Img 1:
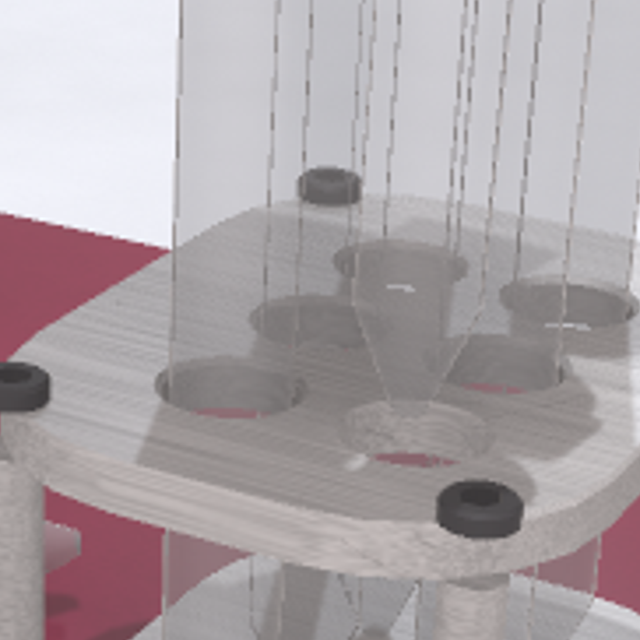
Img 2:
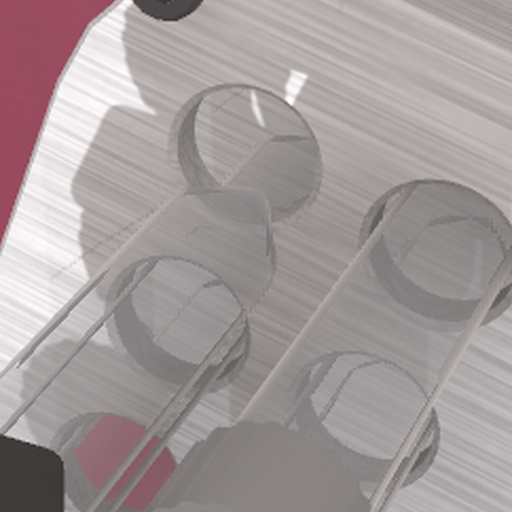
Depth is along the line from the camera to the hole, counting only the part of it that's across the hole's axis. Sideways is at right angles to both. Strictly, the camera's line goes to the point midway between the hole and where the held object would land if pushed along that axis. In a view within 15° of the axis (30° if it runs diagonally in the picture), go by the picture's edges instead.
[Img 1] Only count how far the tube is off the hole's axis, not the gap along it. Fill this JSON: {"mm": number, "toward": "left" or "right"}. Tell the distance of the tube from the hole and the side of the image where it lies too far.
{"mm": 0.6, "toward": "left"}
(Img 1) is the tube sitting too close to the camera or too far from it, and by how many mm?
too far from the camera, 3.2 mm
